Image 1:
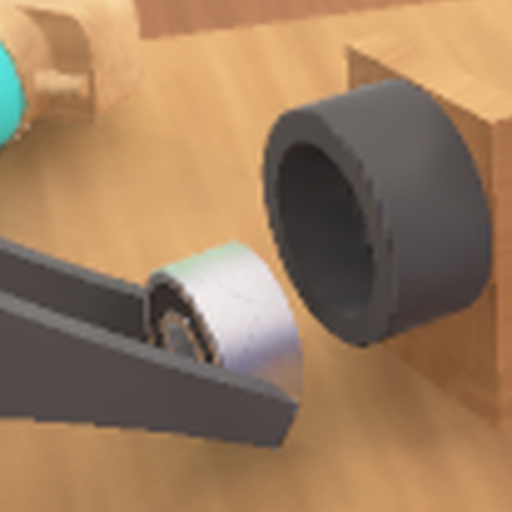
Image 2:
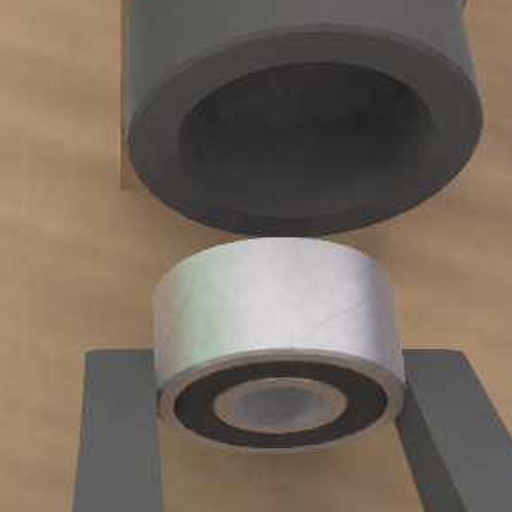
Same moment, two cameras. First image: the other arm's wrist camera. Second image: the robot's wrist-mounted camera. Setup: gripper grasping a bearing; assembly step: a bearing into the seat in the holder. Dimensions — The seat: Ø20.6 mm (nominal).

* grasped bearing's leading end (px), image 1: (259, 323)
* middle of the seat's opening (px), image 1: (324, 229)
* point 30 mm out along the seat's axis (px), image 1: (80, 314)
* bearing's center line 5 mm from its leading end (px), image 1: (220, 339)
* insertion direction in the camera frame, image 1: [0.81, -0.27, 0.52]
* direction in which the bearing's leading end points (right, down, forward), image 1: [0.82, -0.30, 0.49]
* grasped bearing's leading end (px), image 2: (273, 298)
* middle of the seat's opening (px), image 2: (303, 145)
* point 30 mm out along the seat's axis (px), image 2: (342, 506)
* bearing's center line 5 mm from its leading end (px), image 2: (276, 353)
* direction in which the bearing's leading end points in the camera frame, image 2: [0.01, -0.82, 0.57]
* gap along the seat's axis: 8.1 mm
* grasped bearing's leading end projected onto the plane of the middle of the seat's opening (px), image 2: (266, 216)
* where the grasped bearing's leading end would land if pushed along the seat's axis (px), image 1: (320, 301)
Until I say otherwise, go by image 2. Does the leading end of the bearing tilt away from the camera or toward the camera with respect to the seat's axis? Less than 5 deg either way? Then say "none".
none
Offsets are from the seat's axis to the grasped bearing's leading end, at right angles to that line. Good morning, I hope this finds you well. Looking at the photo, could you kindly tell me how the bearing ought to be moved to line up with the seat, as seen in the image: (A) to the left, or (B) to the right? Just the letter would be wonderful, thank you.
B
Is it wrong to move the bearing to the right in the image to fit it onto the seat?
No
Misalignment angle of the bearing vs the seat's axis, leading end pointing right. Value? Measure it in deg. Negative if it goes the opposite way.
0.9
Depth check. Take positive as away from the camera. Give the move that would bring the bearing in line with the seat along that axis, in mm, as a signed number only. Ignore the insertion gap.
-9.8
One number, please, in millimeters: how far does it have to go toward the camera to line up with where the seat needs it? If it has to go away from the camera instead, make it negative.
+9.8 mm
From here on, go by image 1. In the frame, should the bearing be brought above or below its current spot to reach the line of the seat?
Above
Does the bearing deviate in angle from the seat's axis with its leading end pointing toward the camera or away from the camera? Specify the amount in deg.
toward, 1.6 deg
